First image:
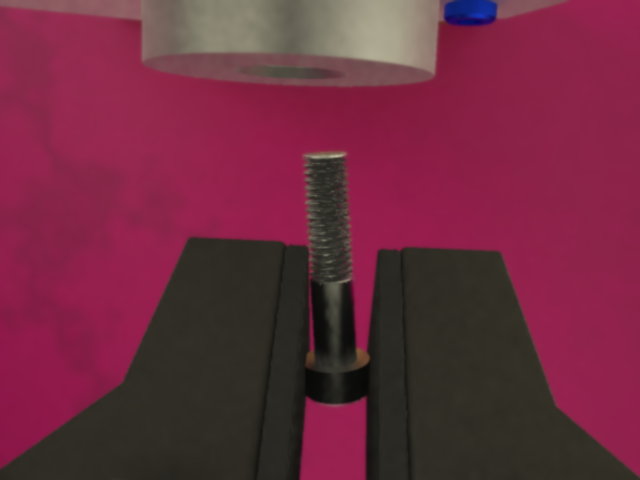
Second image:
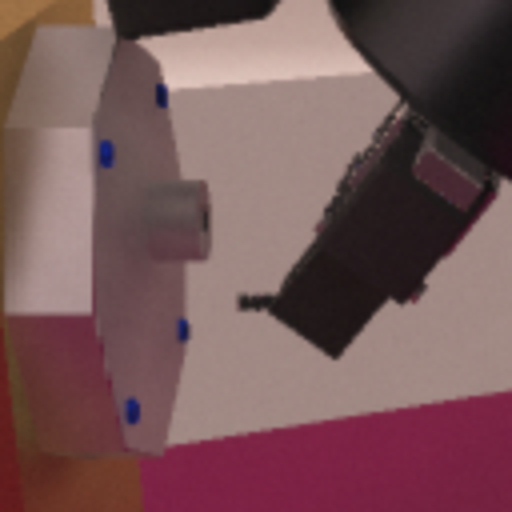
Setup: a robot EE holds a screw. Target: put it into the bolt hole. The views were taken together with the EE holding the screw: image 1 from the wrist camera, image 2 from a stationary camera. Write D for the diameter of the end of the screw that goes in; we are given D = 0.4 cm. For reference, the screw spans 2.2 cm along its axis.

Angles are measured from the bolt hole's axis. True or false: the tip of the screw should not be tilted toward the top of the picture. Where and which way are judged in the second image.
True

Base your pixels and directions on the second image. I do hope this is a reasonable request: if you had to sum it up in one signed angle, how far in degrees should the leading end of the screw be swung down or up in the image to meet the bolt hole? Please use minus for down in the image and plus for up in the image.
-2°

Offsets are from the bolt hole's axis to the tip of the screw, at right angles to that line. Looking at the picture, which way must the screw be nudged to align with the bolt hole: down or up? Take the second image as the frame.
Up

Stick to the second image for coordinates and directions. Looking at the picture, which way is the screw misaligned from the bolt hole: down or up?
Down

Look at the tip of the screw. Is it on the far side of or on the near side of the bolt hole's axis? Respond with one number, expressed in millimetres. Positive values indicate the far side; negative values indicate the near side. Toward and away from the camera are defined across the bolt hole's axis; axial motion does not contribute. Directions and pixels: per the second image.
6.1

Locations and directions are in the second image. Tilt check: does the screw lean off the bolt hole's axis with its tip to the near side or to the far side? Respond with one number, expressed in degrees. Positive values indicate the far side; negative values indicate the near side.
-6

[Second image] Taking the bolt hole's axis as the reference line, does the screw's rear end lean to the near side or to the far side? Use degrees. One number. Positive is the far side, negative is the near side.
6
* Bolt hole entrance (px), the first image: [290, 72]
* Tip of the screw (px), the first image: [324, 153]
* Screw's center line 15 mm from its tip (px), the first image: [333, 320]
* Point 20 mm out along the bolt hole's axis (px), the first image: [280, 405]
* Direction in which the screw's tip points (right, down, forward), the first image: [-0.05, -0.98, -0.21]
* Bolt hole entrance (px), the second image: [204, 220]
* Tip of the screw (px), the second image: [237, 302]
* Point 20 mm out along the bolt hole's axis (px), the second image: [308, 219]
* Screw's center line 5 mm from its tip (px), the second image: [263, 302]
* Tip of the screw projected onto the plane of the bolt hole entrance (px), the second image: [213, 302]
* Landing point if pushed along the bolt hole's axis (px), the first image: [327, 95]

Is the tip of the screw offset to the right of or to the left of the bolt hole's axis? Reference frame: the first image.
Right

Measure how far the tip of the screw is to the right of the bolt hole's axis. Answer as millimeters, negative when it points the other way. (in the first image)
2.6
